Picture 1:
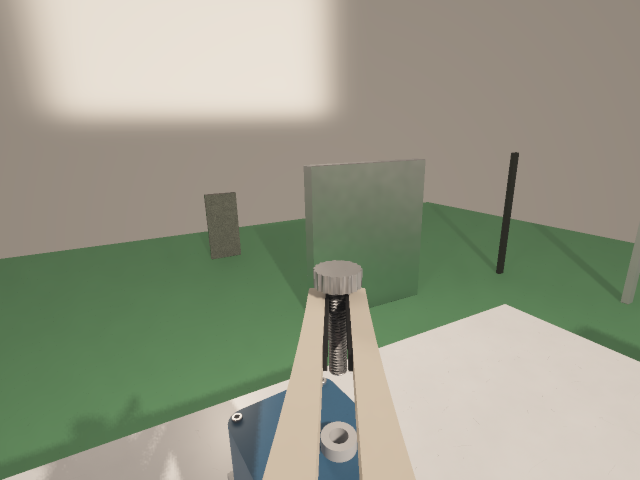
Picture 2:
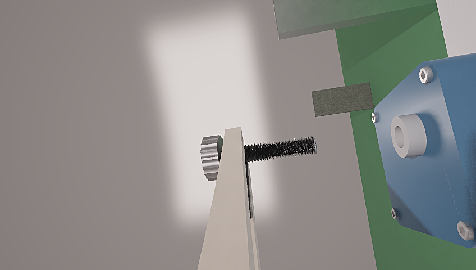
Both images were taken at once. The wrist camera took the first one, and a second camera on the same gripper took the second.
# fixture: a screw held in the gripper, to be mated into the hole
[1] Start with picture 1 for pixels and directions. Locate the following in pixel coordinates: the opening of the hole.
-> [338, 435]

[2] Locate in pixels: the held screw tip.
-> [337, 370]

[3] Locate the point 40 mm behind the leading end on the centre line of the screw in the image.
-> [337, 283]

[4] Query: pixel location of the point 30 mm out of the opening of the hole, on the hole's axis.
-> [338, 378]

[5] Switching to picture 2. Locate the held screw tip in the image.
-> [315, 144]

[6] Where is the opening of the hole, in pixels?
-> [399, 136]

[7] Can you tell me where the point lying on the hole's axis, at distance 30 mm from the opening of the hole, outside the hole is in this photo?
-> [320, 147]

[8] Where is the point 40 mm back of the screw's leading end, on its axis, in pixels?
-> [221, 157]

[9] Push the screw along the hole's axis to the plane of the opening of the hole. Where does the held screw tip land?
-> [395, 133]

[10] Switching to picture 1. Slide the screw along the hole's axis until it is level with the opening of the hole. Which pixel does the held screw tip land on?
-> [338, 429]

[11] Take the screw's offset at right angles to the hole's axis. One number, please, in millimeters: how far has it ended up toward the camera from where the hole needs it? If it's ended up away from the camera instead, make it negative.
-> -3 mm

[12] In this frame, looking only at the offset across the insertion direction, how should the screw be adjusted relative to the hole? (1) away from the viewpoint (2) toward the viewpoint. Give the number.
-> 2

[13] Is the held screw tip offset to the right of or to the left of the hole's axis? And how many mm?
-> 0 mm

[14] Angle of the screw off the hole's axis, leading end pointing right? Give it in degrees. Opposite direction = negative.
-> -0.3

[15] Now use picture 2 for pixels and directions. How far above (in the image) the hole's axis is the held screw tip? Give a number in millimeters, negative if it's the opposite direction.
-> 1

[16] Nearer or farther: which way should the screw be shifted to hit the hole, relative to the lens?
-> Nearer

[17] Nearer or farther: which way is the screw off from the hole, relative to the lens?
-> Farther
